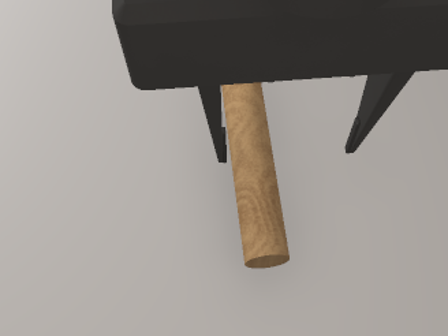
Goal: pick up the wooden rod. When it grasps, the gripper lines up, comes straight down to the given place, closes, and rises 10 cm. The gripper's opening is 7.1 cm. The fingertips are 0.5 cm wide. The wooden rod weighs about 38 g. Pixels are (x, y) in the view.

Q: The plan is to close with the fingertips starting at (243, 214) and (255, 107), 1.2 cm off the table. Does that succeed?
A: No
